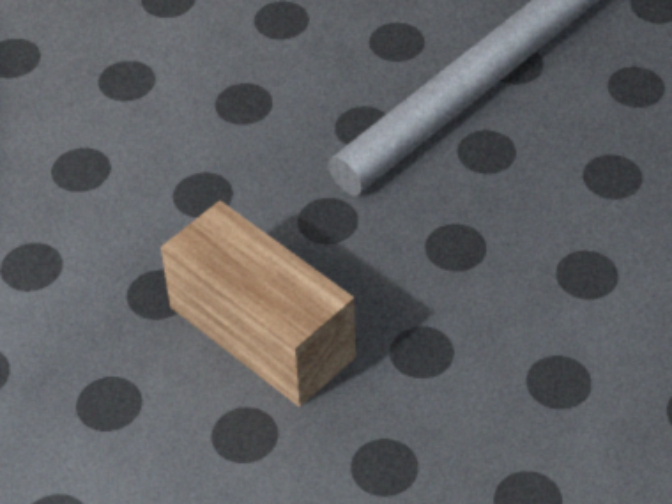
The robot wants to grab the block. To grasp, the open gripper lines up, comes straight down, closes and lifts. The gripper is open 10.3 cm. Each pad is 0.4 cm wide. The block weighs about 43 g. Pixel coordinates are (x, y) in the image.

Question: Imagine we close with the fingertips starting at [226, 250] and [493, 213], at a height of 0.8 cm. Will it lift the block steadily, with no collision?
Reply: No.
